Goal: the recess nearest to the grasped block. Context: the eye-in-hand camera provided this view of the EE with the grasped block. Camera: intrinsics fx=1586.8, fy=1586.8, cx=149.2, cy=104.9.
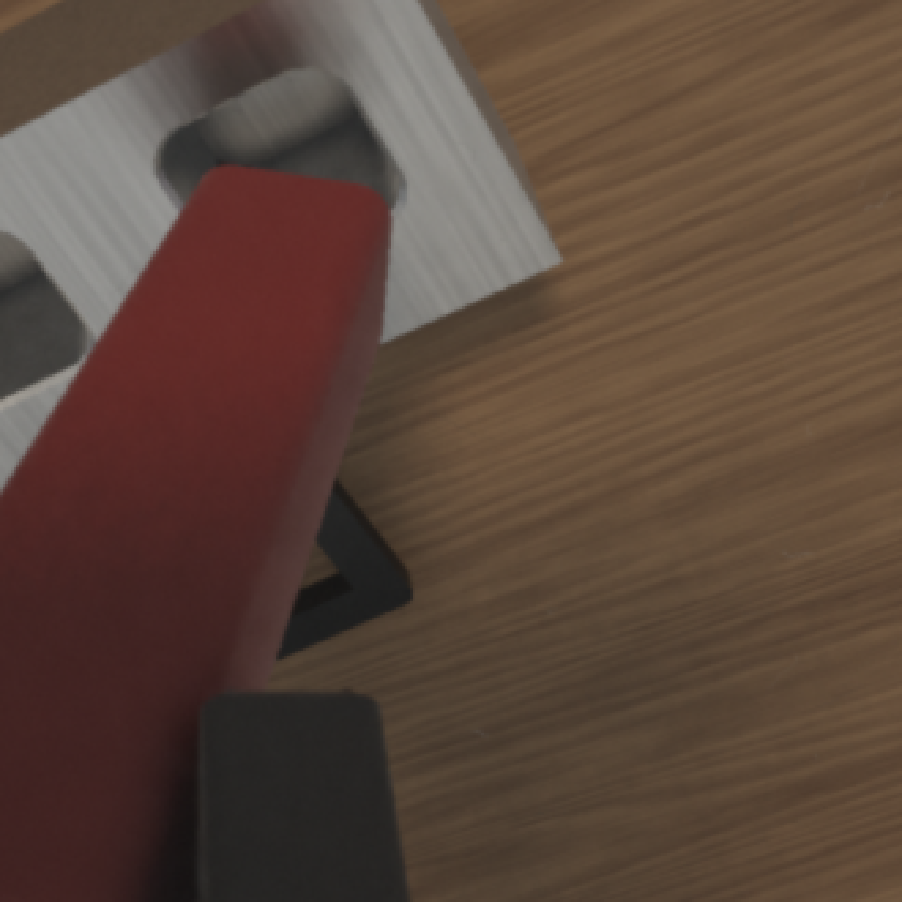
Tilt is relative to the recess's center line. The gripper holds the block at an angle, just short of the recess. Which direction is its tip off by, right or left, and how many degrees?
Right, 16 degrees

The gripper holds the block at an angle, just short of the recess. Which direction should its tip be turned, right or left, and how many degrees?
Left, 16 degrees

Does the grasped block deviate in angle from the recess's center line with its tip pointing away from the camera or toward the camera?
Away

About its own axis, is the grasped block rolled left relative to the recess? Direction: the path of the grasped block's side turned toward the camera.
No

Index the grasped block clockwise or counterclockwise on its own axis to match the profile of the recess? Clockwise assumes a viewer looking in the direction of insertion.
Counterclockwise

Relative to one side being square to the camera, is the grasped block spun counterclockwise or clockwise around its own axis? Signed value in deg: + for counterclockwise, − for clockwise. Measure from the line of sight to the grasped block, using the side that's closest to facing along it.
+19
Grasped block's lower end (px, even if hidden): (291, 259)
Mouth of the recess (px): (281, 179)
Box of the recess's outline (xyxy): [143, 58, 416, 291]
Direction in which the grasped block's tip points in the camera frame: [0.29, -0.37, 0.88]
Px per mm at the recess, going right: 9.3

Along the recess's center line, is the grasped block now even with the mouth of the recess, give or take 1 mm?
No
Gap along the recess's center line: 15.6 mm
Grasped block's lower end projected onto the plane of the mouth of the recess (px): (277, 174)
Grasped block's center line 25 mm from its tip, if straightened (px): (318, 432)
